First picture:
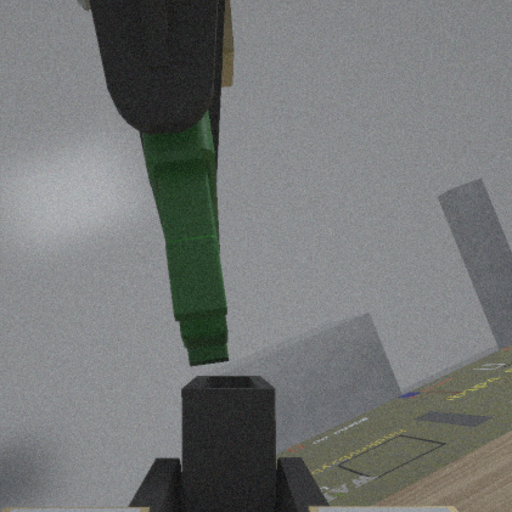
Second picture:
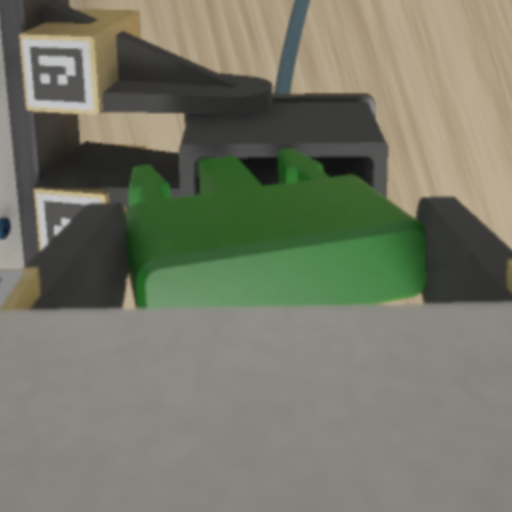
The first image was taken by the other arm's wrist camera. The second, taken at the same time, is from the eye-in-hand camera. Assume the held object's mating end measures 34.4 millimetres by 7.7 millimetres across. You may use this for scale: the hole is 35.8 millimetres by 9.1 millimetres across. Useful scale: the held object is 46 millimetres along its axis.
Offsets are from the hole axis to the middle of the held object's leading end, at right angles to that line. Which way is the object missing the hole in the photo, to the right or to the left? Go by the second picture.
It's missing it to the left.

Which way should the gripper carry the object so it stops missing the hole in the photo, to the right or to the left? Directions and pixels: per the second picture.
It should carry it to the right.

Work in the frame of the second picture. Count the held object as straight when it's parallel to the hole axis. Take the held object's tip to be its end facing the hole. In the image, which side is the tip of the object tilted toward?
Left

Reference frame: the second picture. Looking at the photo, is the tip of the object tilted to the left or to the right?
To the left.

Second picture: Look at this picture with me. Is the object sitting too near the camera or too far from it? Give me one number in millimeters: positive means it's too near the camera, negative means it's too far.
+3.3 mm

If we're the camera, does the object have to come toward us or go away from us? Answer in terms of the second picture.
away from us

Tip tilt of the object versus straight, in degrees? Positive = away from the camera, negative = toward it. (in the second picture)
+8.6°

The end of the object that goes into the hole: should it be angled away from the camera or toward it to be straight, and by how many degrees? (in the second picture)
Toward the camera, 8.6°

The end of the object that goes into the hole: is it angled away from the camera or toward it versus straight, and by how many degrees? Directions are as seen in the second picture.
Away from the camera, 8.6°
